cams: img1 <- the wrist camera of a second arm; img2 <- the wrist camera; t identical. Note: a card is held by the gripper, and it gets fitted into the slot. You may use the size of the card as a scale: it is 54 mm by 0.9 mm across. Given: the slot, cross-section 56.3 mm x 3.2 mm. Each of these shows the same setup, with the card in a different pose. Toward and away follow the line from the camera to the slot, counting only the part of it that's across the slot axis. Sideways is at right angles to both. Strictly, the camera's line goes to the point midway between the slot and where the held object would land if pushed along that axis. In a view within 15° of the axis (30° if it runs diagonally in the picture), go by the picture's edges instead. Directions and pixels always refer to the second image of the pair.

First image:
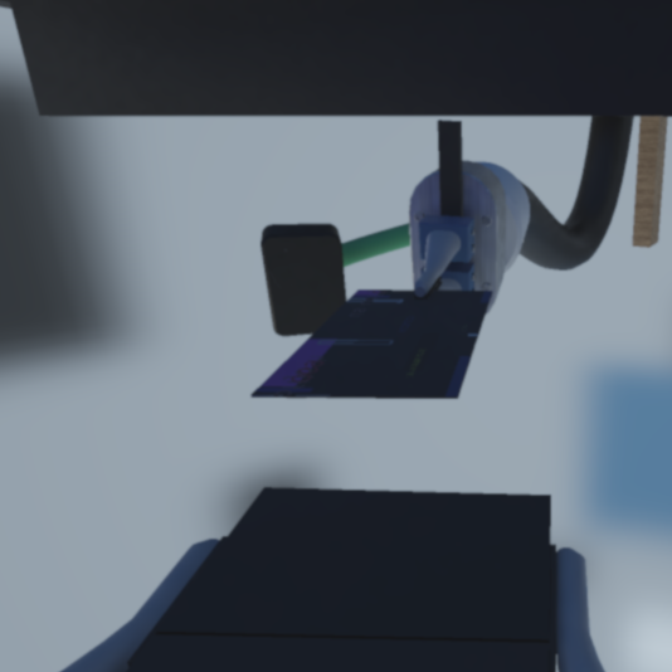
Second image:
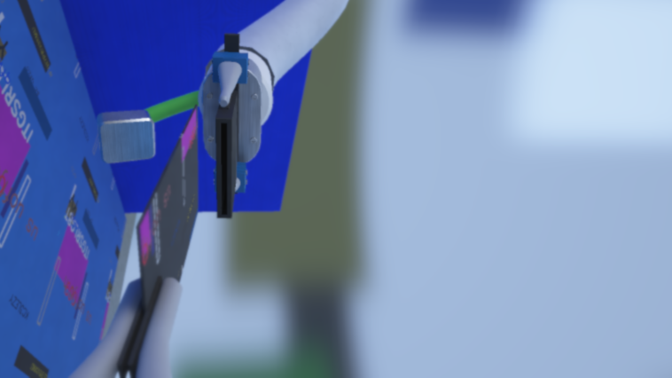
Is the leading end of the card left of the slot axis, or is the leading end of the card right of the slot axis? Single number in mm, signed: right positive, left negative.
-14.1
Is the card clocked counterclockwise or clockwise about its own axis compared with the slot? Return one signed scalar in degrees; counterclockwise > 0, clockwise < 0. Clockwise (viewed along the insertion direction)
-1.5
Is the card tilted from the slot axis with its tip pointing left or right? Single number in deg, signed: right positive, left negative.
0.0
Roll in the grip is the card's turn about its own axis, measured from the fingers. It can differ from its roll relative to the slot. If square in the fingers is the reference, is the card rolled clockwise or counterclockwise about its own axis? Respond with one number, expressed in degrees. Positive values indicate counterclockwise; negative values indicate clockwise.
-2.6
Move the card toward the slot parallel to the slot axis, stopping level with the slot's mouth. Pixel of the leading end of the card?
(205, 135)
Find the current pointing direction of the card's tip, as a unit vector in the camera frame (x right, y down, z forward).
[-0.03, -0.40, 0.92]

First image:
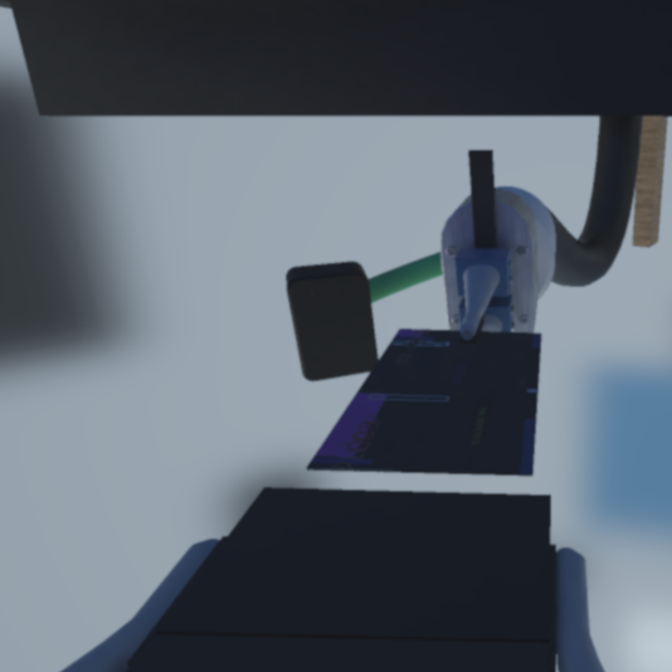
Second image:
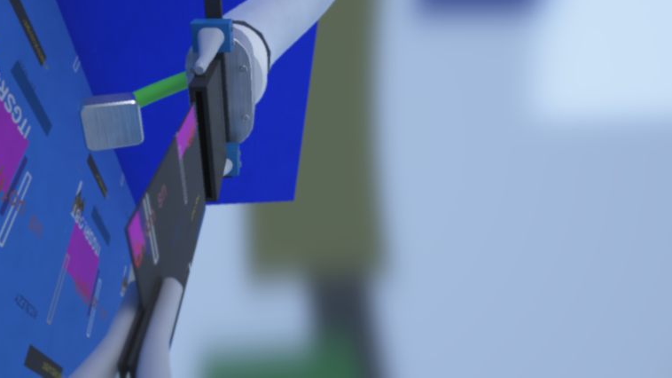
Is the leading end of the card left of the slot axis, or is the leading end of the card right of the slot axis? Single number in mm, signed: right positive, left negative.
-0.1
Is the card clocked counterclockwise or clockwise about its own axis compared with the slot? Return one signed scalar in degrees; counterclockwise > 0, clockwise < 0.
0.0
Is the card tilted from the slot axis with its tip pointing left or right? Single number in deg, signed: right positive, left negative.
0.1
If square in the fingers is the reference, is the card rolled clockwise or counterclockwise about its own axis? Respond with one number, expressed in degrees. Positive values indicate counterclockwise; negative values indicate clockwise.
2.3
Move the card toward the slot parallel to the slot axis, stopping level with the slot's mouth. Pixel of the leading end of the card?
(203, 147)
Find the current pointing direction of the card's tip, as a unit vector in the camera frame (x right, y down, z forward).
[-0.01, -0.41, 0.91]
